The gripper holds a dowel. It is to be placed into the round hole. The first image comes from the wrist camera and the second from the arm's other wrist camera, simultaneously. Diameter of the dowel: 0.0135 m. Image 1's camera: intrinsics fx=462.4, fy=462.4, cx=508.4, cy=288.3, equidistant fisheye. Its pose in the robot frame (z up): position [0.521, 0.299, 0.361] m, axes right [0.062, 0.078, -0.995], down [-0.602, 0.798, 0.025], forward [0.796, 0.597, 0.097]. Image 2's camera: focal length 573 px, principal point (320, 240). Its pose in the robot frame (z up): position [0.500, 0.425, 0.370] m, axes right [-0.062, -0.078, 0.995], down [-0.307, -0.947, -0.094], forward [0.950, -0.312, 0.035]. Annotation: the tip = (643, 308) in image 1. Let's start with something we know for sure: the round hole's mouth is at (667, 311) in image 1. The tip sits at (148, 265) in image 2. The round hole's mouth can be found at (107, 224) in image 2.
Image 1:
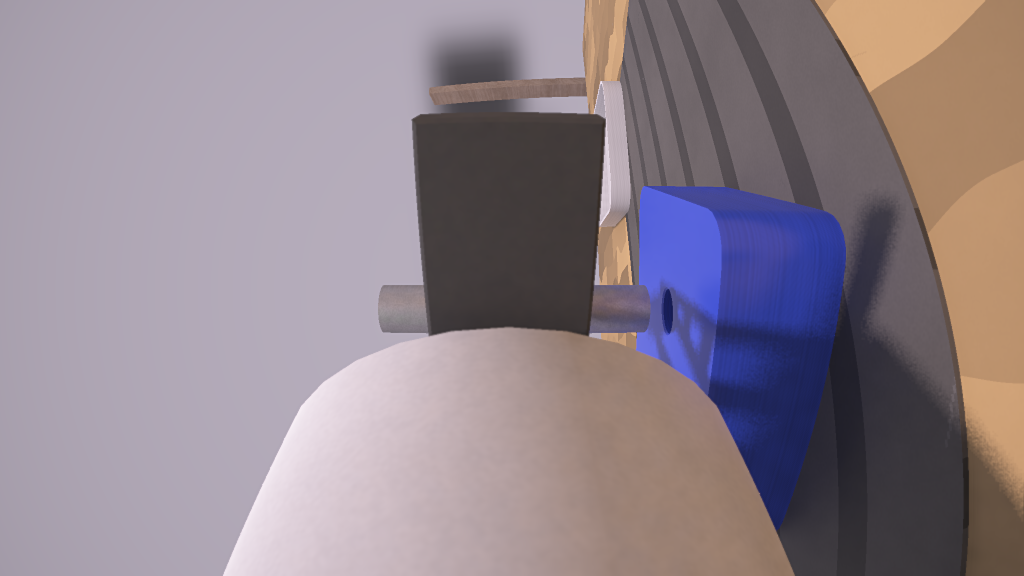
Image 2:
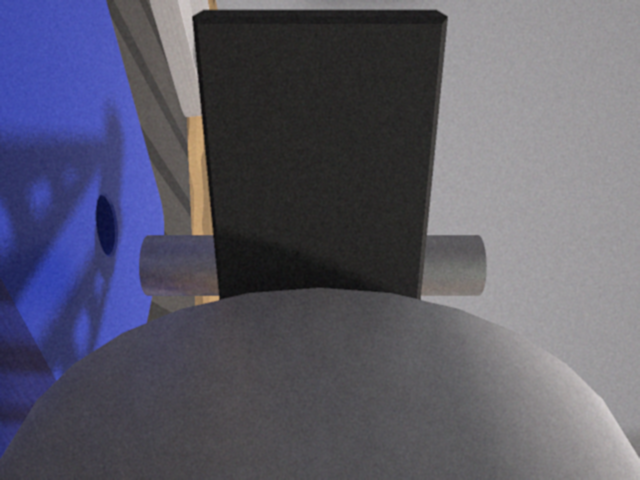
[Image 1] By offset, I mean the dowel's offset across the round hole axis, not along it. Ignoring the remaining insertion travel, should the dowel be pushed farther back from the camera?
Yes.
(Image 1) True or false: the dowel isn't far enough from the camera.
True
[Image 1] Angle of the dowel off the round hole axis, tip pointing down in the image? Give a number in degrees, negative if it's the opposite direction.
1
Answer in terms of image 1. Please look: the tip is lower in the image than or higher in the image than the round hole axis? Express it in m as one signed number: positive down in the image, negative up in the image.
-0.0010
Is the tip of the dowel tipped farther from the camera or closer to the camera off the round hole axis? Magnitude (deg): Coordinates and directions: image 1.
6° farther
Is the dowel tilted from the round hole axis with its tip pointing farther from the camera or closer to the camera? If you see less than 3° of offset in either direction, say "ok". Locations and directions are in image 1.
Farther
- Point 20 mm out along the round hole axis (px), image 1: (604, 313)
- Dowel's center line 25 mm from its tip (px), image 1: (556, 309)
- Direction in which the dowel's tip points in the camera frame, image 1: [1.00, 0.00, 0.00]
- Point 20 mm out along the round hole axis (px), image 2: (194, 216)
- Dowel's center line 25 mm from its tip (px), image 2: (260, 265)
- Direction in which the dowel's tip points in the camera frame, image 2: [-1.00, 0.00, 0.00]
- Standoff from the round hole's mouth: 0.0098 m
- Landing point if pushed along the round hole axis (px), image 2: (104, 269)
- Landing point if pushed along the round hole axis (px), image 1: (676, 307)
